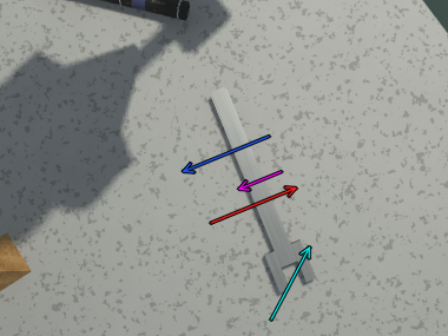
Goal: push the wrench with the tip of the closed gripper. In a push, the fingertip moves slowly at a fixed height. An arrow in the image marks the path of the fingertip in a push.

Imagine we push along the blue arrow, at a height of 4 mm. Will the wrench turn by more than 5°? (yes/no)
yes
